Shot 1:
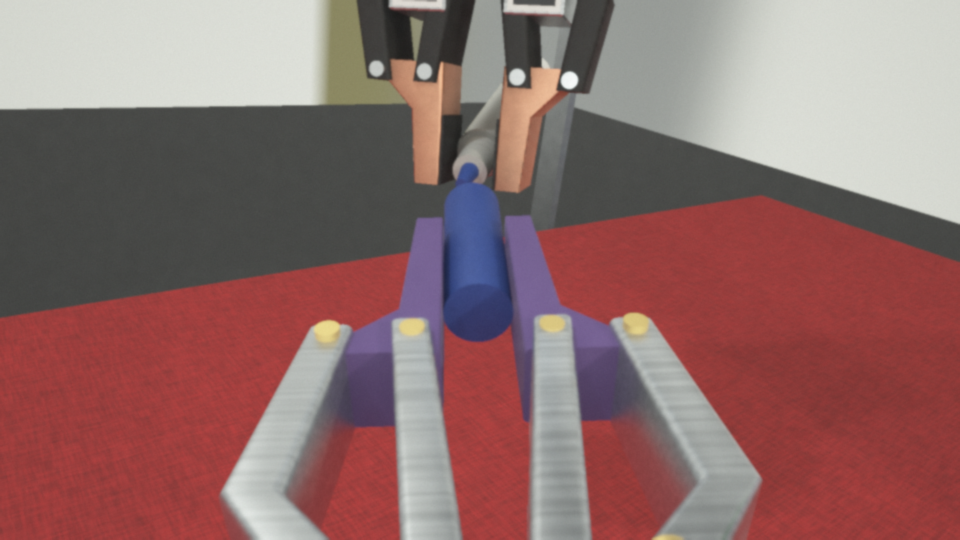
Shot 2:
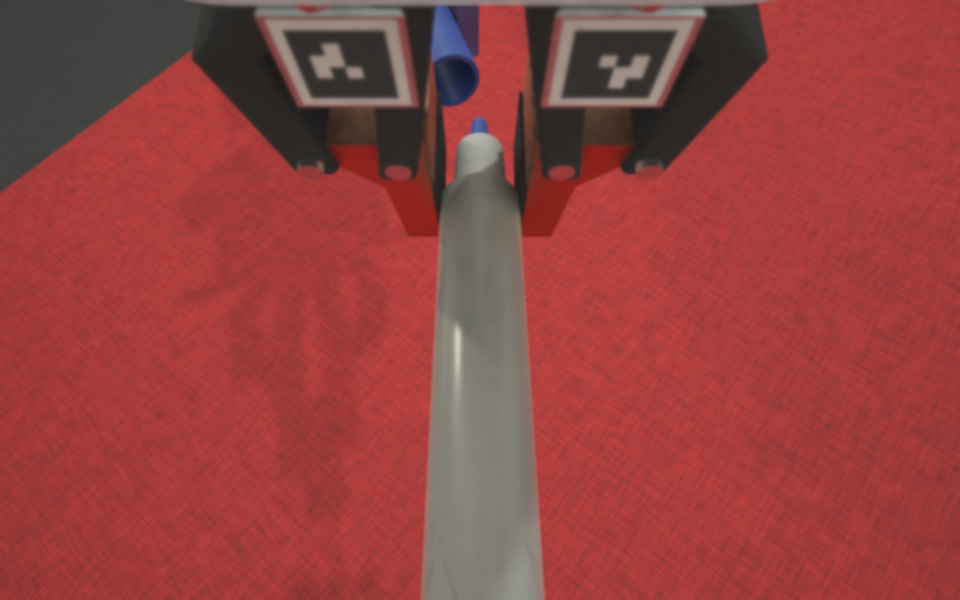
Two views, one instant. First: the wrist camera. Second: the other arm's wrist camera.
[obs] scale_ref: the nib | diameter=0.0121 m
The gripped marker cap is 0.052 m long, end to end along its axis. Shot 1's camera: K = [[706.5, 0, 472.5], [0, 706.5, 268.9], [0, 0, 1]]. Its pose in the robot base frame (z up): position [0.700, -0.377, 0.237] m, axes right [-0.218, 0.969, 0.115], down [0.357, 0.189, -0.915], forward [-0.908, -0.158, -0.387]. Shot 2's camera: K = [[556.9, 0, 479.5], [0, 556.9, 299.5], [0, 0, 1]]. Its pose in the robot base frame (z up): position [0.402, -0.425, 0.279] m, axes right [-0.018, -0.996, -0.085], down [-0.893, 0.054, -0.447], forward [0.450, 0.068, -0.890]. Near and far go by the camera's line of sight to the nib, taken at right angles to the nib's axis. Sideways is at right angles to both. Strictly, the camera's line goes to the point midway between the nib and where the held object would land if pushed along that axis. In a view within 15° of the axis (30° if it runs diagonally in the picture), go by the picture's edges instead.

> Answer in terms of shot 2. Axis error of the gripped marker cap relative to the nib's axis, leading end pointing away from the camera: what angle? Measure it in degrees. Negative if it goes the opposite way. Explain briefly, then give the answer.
Leading end at (452, 82)
20 mm back along its center line: (435, 41)
If it were straight, that would be at (453, 39)
The difference has a component of 1.2 px away from the camera
At about 3.42 px/mm, that's 1.2 / 3.42 = 0.4 mm
Its tail end leans asin(0.4 / 20) = 1° that way, so its leading end points towards the camera
=> -1
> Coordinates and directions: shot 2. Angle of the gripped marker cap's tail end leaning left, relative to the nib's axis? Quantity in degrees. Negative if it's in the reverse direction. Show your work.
Leading end at (452, 82)
20 mm back along its center line: (435, 41)
If it were straight, that would be at (453, 39)
The difference has a component of 18.7 px left
At about 3.58 px/mm, that's 18.7 / 3.58 = 5.2 mm
Its tail end leans asin(5.2 / 20) = 15° that way, so its leading end points right
=> 15
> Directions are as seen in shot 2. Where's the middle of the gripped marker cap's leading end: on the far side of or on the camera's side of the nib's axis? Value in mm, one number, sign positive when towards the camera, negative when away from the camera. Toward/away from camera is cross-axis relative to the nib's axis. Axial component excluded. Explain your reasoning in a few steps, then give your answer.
Shot 2: leading end at (452, 82), nib at (479, 123)
Shot 1: leading end at (471, 207), nib at (461, 184)
Let g be the gap along the axis, d the offset away from shot 2's camera, and s the offset to the right in shot 2
s ≈ -7.0 mm
In shot 2 it looks 10.3 mm out along the axis: 0.6 g - 0.8 d - 0.03 s = 10.3
In shot 1 it looks 3.7 mm out along the axis: 0.46 g + 0.75 d + 0.48 s = 3.7
Solving: g = 16.2 mm, d = -0.5 mm
=> 0.5
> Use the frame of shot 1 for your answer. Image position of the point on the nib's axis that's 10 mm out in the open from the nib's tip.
(452, 198)
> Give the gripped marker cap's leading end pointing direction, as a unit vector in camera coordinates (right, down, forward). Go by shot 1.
[-0.03, -0.51, 0.86]
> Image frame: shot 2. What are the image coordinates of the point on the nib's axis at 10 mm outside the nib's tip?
(479, 98)
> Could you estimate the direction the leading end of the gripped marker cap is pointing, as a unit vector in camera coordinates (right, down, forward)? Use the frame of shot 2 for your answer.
[0.27, 0.78, -0.56]
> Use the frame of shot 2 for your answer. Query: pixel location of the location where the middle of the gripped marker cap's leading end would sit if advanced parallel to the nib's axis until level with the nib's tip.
(450, 121)
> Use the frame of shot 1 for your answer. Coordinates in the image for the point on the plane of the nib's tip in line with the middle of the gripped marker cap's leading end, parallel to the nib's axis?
(484, 184)
